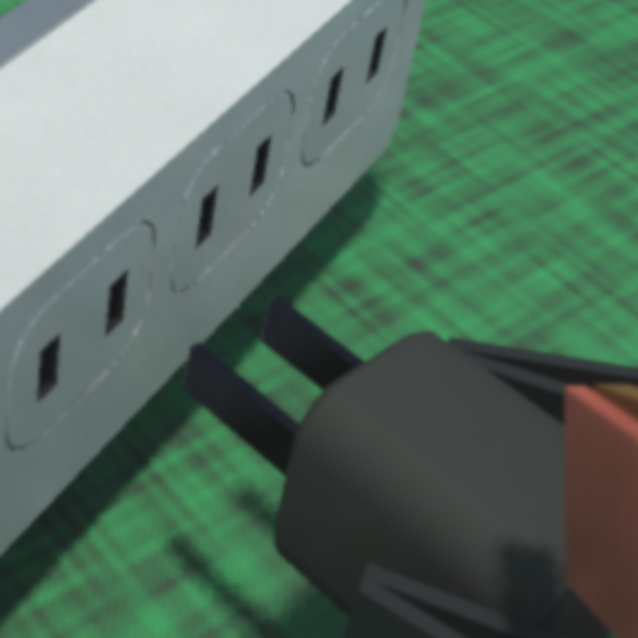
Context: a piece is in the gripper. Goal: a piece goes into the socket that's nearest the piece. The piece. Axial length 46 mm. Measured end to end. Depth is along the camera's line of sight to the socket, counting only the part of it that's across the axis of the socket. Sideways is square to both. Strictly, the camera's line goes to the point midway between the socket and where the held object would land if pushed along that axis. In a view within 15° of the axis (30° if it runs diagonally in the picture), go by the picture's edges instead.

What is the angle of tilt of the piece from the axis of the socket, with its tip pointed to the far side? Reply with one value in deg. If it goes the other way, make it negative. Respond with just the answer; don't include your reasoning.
9.1
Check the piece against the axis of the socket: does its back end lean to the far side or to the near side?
near side
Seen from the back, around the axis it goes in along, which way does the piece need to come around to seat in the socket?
Counterclockwise
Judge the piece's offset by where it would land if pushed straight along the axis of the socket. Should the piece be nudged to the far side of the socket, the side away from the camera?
No
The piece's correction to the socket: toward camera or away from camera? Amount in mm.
Toward camera, 7.5 mm.
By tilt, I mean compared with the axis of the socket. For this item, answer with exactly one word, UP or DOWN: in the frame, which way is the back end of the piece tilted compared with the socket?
DOWN
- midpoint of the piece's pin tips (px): (229, 339)
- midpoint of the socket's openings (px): (83, 335)
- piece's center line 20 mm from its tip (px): (366, 451)
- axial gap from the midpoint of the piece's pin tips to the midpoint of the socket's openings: 12.5 mm
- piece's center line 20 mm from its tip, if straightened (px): (389, 431)
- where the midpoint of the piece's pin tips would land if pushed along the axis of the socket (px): (138, 287)
